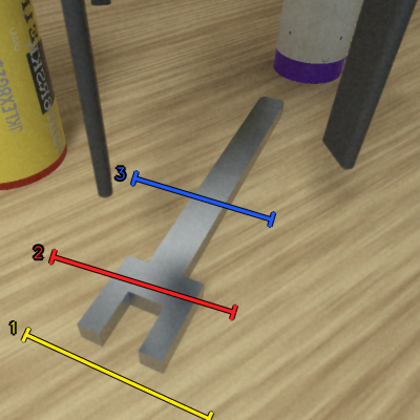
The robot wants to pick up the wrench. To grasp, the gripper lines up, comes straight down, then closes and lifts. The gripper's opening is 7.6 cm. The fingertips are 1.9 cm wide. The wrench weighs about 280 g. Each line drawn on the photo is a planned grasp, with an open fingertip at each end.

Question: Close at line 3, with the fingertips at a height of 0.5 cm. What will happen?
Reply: It's held firmly, and lifts cleanly.
